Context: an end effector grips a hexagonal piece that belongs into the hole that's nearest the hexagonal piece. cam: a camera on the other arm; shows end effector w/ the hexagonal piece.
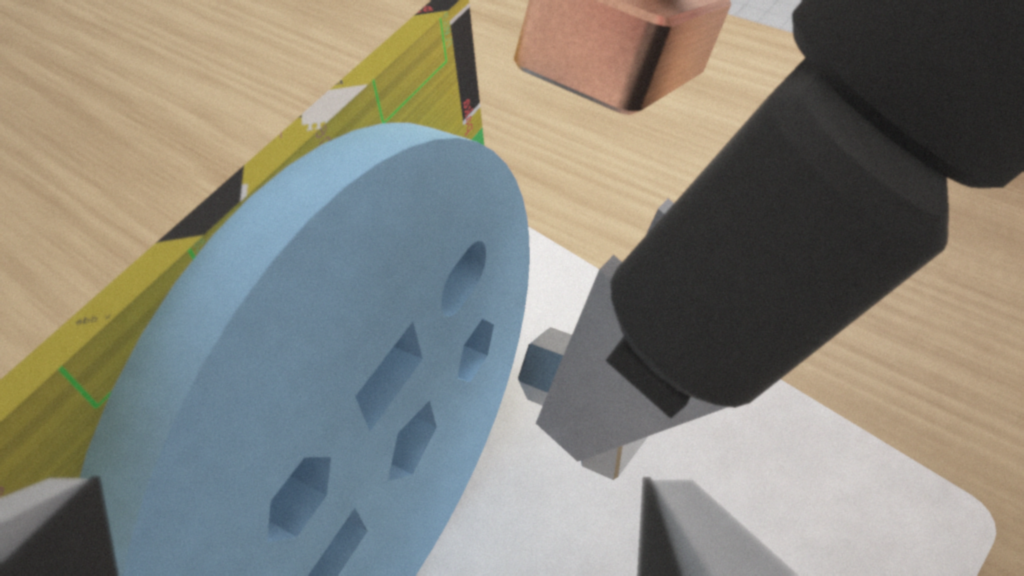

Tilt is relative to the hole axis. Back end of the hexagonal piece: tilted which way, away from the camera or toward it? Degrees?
Toward the camera, 7°
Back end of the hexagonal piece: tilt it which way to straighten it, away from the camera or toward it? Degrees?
Away from the camera, 7°
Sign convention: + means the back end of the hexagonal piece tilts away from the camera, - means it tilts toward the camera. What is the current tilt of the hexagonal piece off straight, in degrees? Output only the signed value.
-7
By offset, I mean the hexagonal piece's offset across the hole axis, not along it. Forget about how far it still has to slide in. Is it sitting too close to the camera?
Yes
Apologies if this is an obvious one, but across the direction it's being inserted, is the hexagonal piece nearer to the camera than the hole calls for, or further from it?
nearer
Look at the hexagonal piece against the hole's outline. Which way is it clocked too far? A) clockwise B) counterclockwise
A
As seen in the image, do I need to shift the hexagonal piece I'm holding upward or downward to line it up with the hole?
downward
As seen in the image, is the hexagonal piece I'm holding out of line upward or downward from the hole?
upward
